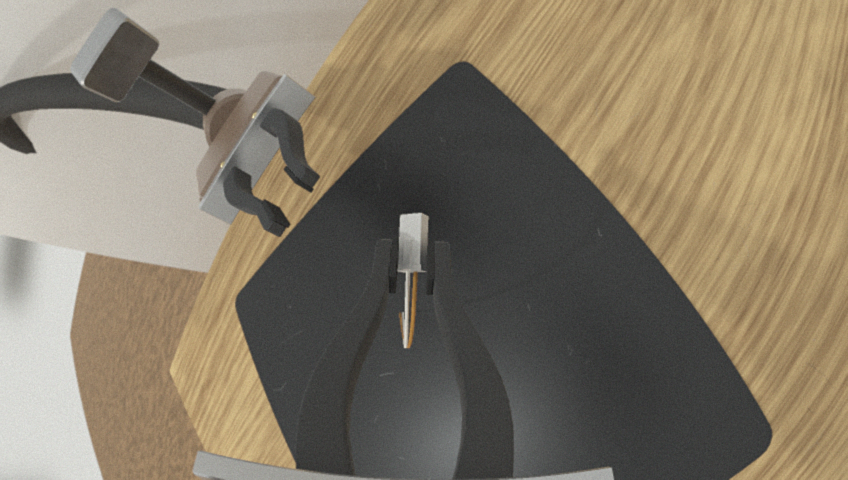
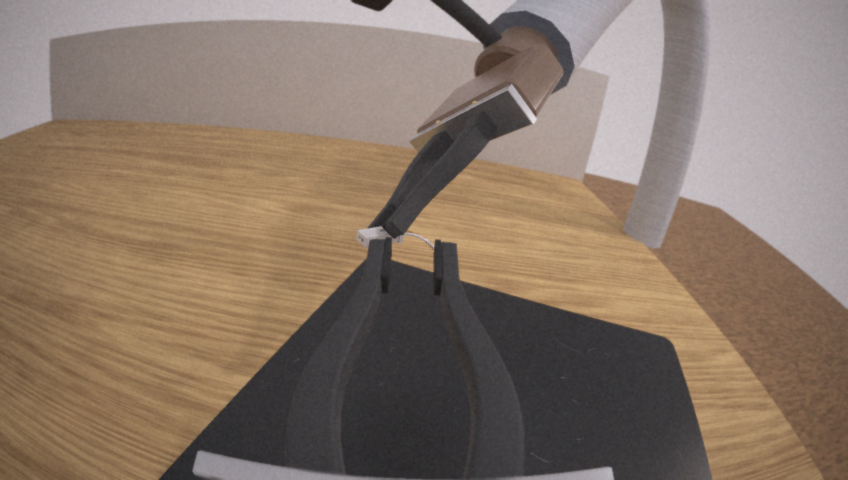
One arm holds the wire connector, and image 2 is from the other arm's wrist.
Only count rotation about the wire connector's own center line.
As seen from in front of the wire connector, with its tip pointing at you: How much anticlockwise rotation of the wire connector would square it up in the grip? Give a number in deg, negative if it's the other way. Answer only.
30

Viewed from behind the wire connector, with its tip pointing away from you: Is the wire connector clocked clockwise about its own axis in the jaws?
no

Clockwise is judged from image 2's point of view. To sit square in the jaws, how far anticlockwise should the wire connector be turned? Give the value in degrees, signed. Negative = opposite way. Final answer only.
30
